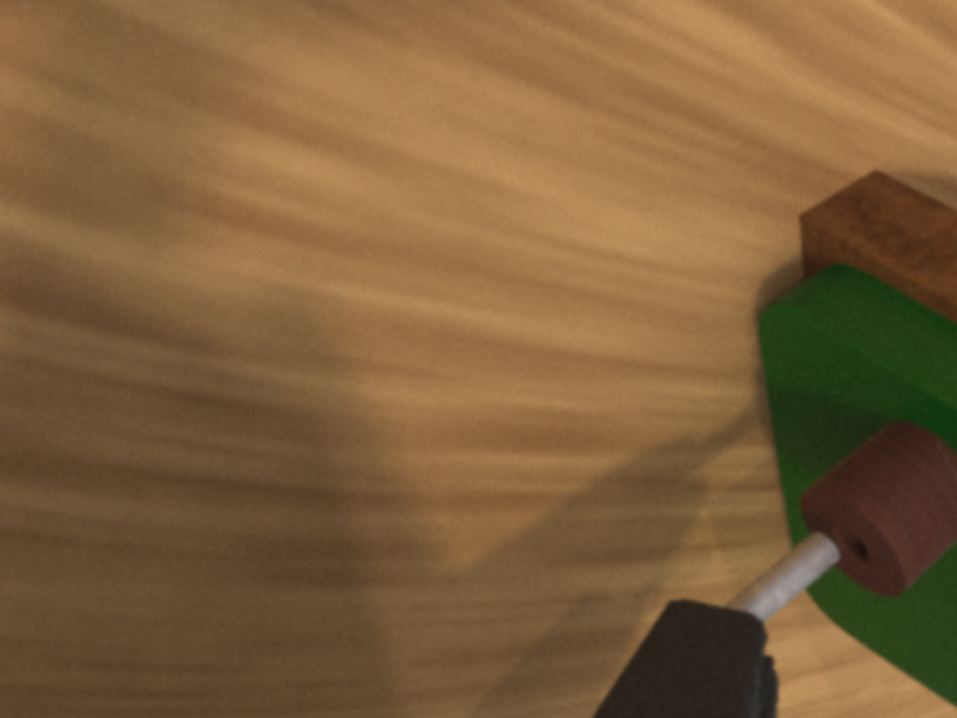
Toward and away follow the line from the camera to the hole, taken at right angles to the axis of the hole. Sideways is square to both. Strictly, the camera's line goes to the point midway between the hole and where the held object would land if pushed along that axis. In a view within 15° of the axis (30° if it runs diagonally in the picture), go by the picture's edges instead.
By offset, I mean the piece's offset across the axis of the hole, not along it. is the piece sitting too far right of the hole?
no

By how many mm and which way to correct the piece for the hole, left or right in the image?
1.6 mm right
